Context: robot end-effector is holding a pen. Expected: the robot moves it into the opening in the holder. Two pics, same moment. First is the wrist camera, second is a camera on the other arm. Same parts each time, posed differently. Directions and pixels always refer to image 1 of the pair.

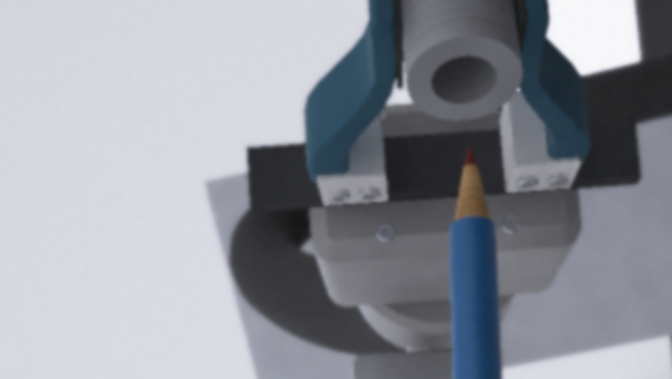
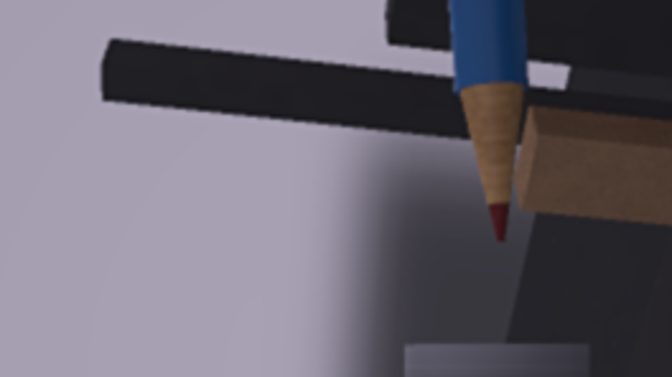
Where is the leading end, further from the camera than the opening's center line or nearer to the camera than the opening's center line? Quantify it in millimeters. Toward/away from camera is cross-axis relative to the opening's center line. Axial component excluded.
4.6 mm further

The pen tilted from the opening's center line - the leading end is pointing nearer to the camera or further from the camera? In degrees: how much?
0°
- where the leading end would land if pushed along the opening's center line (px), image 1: (464, 98)
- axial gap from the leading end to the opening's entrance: 11.6 mm

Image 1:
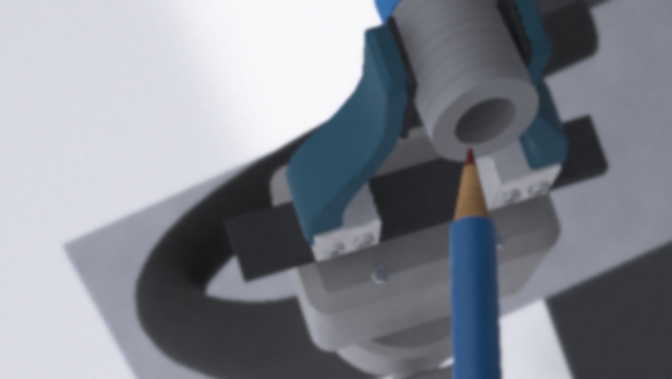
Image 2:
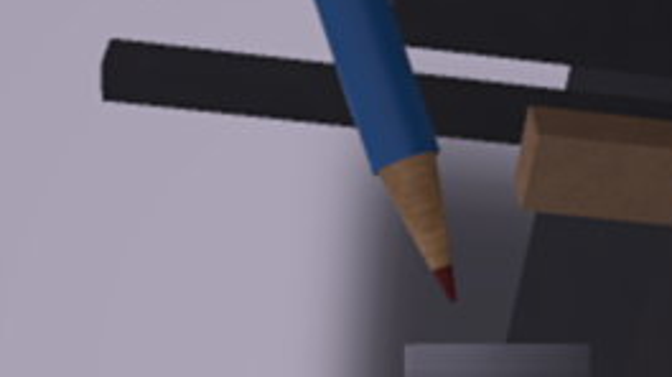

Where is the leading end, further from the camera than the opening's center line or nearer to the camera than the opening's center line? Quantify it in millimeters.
1.9 mm nearer

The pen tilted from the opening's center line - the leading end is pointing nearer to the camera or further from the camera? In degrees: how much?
6° further

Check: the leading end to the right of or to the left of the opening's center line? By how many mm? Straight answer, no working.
4.6 mm left
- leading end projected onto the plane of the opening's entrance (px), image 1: (460, 127)
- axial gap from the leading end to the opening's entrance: 5.0 mm
